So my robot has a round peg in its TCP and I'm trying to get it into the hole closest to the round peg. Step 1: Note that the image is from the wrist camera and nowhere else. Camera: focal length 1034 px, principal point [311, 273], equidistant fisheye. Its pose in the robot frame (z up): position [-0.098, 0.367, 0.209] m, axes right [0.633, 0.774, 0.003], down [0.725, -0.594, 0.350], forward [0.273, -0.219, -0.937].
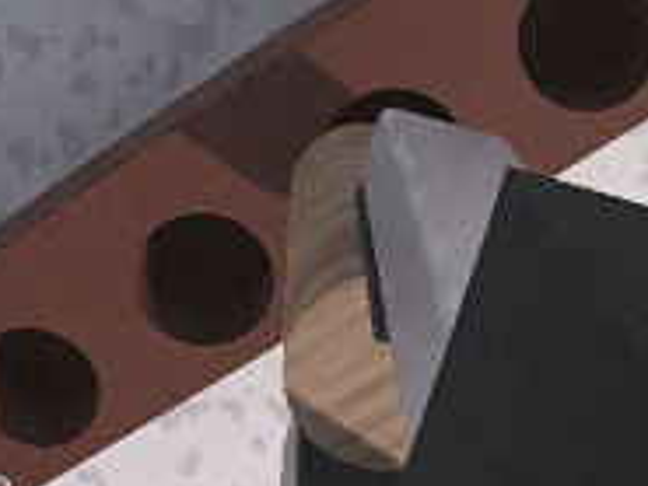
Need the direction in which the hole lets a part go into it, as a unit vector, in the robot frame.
[0.00, 0.00, -1.00]
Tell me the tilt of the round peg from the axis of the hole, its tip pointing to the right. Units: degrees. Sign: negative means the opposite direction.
0
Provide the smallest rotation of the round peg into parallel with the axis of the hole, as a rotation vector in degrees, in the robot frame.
[0, 0, 0]
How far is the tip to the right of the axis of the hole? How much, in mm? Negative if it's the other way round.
-6
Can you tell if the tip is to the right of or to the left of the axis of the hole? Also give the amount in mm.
6 mm left
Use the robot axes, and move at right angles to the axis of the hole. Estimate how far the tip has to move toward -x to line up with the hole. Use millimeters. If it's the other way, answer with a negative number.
-2
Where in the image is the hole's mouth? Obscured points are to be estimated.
[393, 161]
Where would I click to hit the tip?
[361, 192]
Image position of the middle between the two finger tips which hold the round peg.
[389, 303]
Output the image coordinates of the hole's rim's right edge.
[465, 144]
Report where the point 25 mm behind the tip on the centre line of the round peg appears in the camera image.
[370, 242]
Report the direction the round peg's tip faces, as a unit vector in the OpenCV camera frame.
[-0.01, -0.35, 0.94]
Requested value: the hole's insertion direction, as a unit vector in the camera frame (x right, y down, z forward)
[0.00, -0.35, 0.94]
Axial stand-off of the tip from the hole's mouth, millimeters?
Can't tell exactly from nearly end-on: about 0 to 12 mm. A look from the side would help.
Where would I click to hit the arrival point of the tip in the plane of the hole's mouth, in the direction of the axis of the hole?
[358, 176]
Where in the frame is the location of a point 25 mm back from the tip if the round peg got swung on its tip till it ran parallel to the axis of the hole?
[370, 242]
